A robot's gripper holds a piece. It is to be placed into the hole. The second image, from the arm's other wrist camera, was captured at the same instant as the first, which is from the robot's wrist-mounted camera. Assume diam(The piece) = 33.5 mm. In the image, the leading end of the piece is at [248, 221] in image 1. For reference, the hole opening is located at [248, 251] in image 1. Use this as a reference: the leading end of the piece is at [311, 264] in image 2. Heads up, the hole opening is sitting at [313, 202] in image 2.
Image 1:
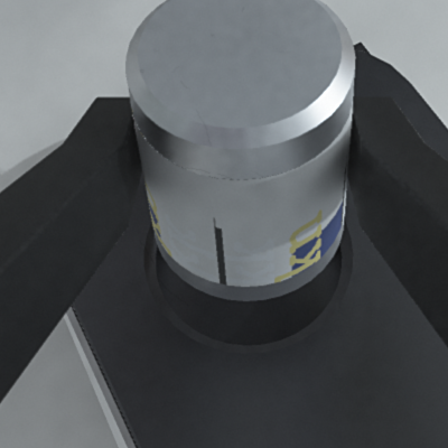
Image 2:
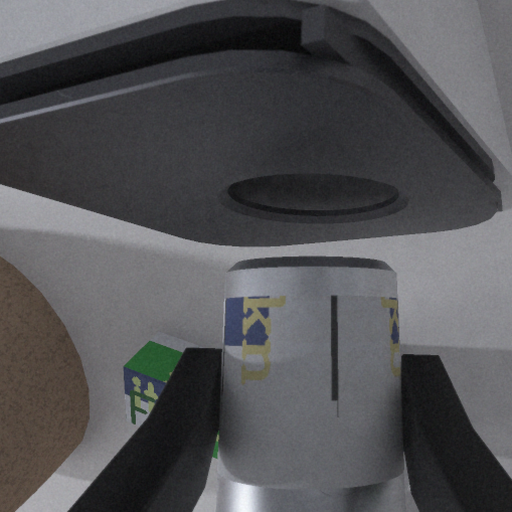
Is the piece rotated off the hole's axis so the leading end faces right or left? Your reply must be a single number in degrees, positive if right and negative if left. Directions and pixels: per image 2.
-1

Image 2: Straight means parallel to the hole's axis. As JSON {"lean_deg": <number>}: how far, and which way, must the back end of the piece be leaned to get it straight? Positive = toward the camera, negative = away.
{"lean_deg": 4}

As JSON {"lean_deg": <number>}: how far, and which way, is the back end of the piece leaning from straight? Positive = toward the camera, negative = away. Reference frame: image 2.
{"lean_deg": -4}
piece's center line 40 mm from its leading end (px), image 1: [240, 71]
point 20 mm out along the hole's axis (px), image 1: [247, 197]
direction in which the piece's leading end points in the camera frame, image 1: [0.03, 0.68, 0.73]
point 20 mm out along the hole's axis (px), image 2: [311, 302]
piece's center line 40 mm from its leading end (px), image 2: [310, 491]
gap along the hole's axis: 13 mm
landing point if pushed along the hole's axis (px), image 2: [312, 201]
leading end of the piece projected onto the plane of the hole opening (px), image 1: [249, 254]

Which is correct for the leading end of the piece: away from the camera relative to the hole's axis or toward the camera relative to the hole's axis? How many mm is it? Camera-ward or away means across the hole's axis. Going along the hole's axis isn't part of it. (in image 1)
toward, 1 mm
